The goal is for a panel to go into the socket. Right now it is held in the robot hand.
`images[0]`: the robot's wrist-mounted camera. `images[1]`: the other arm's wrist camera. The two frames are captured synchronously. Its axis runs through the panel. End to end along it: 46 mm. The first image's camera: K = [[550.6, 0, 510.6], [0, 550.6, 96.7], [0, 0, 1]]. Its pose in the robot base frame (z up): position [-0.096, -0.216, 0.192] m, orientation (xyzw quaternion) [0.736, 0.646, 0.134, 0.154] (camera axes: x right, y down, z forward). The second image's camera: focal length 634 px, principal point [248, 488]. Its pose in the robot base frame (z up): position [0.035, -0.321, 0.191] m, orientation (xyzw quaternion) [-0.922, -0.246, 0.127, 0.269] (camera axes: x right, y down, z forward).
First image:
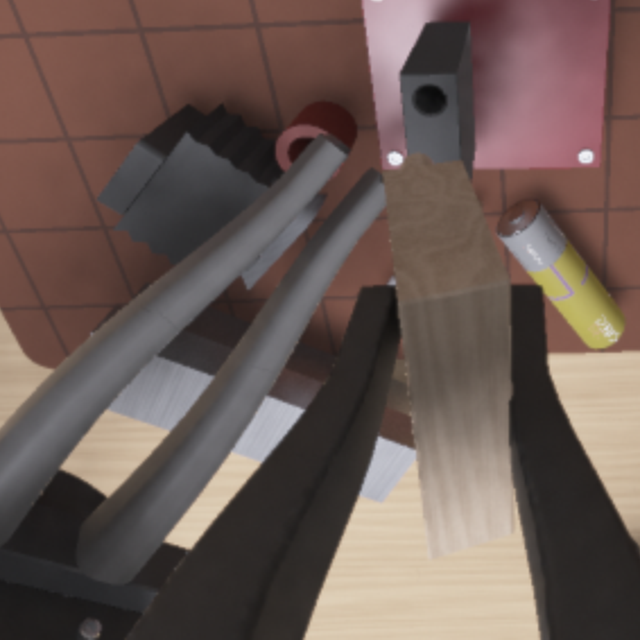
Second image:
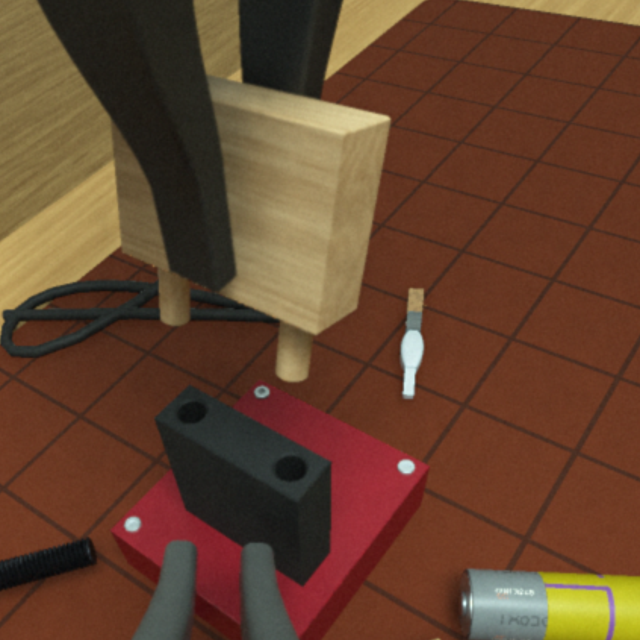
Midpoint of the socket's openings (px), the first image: [434, 157]
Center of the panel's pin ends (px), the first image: [422, 233]
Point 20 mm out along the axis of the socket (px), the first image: [422, 202]
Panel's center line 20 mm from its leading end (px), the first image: [436, 300]
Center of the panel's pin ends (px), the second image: [230, 346]
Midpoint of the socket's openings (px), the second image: [238, 437]
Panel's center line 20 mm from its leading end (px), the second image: [233, 251]
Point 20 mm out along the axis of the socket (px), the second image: [228, 381]
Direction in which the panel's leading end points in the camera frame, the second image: [-0.05, 0.73, 0.68]
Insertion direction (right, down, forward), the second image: [0.10, 0.56, 0.82]
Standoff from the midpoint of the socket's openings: 30.0 mm
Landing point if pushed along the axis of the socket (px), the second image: [245, 436]
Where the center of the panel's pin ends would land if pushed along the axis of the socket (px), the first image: [439, 160]

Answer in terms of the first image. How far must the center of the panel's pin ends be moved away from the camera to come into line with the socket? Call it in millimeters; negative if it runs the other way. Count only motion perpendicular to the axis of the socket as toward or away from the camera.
-0.6

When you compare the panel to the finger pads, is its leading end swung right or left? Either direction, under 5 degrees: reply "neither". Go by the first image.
Left

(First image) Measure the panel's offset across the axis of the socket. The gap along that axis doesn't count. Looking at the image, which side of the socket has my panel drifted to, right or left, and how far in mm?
Right, 1.6 mm

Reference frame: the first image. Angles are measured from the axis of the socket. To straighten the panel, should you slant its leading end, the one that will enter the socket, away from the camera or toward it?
toward

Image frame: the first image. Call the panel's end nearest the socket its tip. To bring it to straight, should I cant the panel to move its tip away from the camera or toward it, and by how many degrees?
Tip toward the camera, 6°

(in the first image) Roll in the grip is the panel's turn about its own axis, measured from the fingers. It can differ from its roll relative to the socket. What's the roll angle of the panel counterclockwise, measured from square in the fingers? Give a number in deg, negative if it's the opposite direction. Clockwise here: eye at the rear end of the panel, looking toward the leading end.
0

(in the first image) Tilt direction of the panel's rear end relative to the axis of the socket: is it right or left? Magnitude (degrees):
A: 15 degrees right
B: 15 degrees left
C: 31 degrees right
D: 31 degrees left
A

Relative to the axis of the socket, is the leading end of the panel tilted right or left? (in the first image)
Left
